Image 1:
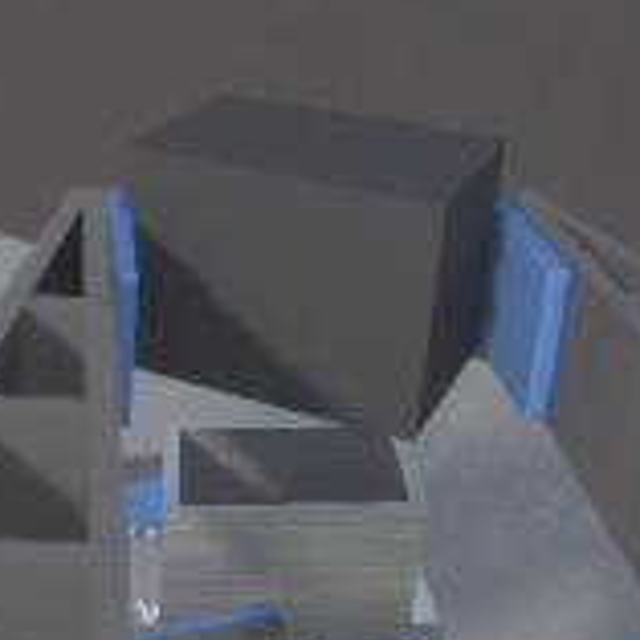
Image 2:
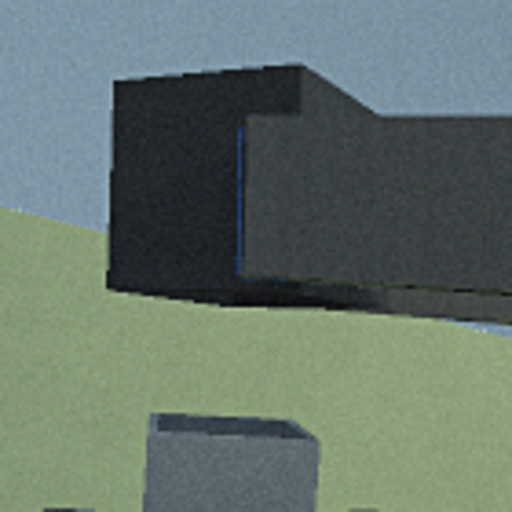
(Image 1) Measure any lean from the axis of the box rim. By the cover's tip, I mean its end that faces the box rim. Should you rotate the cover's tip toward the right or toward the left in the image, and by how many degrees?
Toward the right, 2°
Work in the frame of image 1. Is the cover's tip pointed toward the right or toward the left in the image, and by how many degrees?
Toward the left, 2°
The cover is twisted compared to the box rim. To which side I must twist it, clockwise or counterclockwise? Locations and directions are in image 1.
Counterclockwise
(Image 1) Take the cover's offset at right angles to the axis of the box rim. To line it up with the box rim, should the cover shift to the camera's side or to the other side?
the other side
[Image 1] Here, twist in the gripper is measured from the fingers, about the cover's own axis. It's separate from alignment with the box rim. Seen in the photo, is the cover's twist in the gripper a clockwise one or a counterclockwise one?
It's a clockwise twist.
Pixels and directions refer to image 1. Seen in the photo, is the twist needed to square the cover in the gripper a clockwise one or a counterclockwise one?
It's a counterclockwise twist.
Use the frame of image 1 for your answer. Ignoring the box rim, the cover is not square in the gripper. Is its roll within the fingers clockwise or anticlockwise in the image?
Clockwise
